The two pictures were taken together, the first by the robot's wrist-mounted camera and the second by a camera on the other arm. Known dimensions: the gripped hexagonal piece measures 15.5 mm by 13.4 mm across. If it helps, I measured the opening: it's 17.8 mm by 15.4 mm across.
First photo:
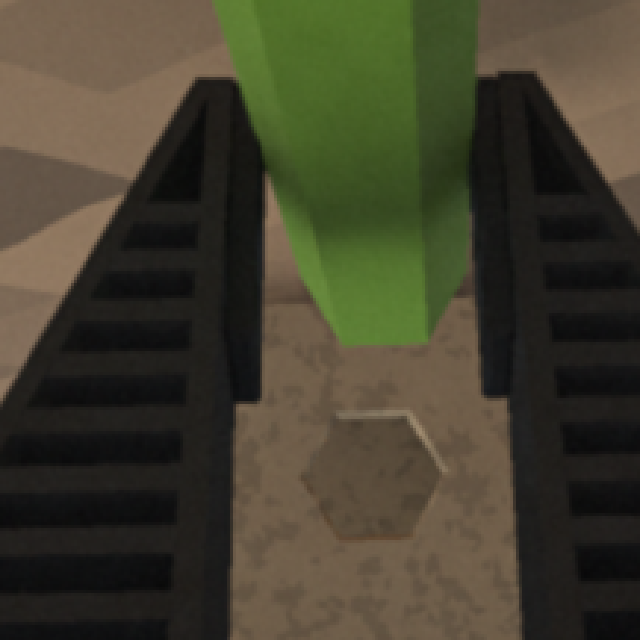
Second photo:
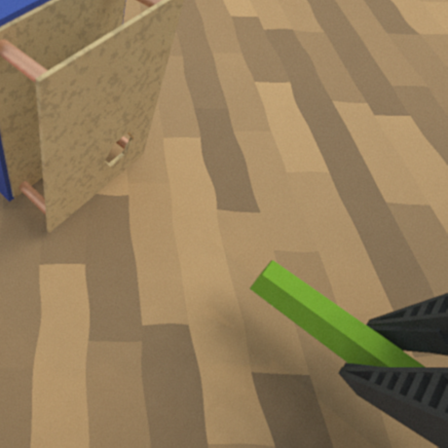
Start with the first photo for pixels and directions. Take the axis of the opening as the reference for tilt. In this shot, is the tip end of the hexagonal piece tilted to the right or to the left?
It's tilted to the right.

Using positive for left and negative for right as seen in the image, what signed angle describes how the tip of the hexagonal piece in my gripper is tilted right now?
-2°

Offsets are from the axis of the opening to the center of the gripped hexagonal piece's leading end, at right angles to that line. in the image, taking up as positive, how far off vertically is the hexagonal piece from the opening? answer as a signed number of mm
+6.4 mm

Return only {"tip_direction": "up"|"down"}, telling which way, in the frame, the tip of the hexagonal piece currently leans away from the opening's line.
{"tip_direction": "up"}

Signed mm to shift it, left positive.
1.0 mm
